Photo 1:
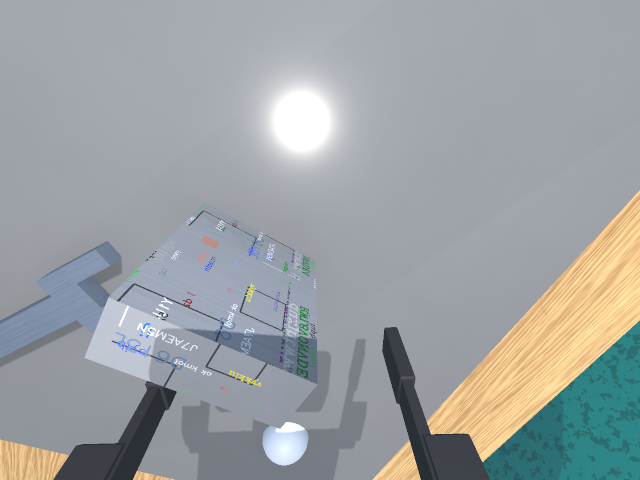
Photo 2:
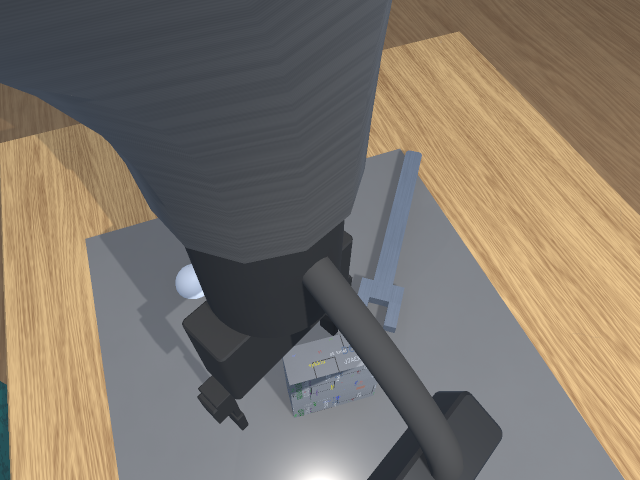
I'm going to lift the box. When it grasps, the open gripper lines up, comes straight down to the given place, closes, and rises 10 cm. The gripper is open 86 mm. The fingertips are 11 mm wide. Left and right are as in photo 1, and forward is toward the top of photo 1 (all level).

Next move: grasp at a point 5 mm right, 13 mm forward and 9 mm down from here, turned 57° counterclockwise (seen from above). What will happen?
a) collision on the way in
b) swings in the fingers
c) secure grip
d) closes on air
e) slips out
c
